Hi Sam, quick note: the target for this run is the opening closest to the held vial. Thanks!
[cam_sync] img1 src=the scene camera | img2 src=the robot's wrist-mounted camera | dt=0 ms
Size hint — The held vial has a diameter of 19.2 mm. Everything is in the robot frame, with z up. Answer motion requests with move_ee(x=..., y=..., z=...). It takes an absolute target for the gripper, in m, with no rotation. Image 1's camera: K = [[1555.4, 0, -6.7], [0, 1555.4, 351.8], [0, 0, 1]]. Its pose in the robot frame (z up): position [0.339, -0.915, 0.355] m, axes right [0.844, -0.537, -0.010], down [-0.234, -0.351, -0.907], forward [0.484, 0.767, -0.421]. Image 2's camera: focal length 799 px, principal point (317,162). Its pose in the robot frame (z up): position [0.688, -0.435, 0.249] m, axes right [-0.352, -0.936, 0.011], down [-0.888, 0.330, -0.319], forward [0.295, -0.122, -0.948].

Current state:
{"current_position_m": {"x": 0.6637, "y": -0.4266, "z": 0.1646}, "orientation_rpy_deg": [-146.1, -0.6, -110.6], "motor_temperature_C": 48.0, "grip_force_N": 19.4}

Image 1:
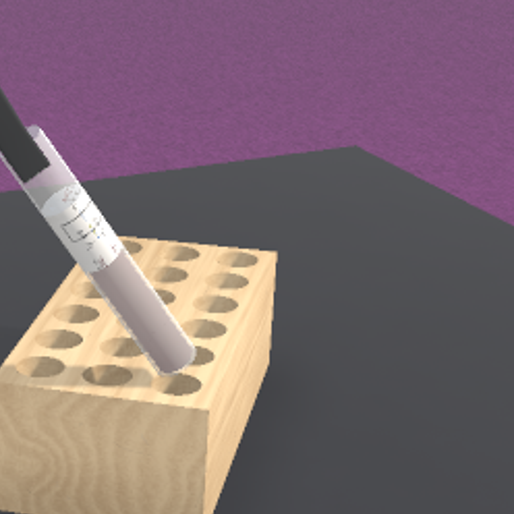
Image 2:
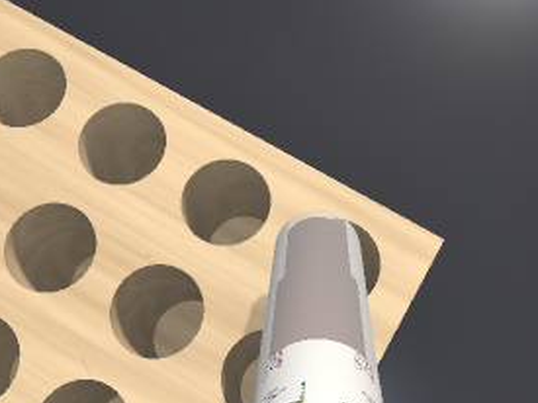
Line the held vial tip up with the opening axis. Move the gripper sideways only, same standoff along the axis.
move_ee(x=0.6607, y=-0.4299, z=0.1646)
